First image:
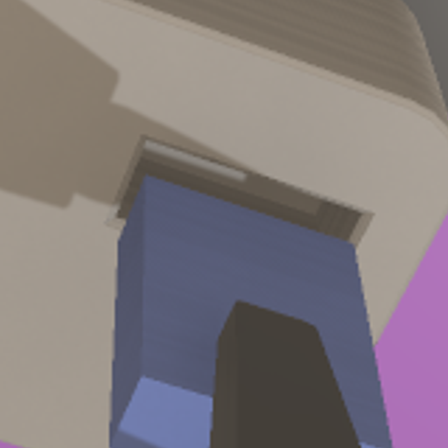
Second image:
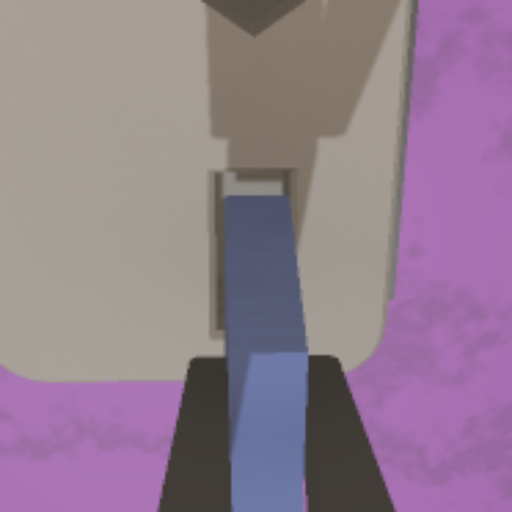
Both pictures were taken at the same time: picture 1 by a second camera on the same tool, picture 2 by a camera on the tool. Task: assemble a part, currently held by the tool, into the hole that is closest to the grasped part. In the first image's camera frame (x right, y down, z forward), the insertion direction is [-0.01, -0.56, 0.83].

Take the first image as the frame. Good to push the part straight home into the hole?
Yes. It's lined up and straight, so slide it straight in.
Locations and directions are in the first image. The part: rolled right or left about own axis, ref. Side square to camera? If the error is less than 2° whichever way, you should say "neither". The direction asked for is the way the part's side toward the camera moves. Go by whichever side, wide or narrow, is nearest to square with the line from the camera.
right
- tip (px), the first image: [236, 242]
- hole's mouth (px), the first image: [239, 219]
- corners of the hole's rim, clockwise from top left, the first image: [146, 144], [363, 217], [326, 289], [114, 221]
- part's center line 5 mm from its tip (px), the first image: [238, 268]
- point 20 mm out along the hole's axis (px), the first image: [247, 325]
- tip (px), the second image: [255, 274]
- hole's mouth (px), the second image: [252, 257]
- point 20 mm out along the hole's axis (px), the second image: [257, 342]
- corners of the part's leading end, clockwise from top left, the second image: [223, 196], [289, 195], [285, 347], [224, 348]
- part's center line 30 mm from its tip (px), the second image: [265, 417]
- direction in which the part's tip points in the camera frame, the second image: [-0.01, -0.56, 0.83]
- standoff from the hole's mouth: 5.5 mm
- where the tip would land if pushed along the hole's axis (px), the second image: [254, 253]
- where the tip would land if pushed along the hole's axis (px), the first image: [234, 215]
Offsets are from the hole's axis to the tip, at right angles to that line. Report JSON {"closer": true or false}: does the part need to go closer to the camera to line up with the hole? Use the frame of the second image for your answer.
{"closer": false}
